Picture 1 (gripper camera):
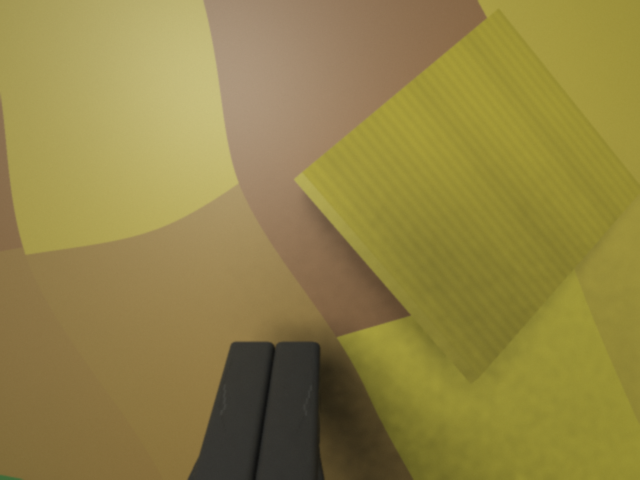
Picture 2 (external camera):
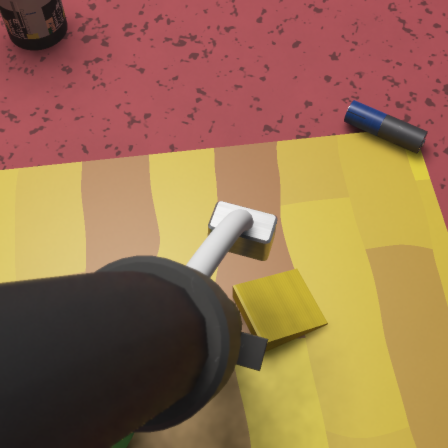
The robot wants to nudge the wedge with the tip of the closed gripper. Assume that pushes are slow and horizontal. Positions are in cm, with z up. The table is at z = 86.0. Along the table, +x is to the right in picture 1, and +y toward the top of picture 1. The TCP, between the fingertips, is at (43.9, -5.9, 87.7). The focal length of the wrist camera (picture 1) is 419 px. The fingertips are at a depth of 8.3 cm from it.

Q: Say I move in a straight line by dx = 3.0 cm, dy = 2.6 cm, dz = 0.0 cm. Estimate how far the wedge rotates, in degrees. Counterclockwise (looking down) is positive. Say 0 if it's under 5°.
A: 0

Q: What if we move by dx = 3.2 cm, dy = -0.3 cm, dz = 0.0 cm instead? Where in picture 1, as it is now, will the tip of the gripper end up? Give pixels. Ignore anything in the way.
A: (437, 378)

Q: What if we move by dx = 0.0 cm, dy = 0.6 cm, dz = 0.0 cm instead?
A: (276, 334)

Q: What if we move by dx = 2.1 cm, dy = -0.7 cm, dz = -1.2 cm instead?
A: (373, 372)
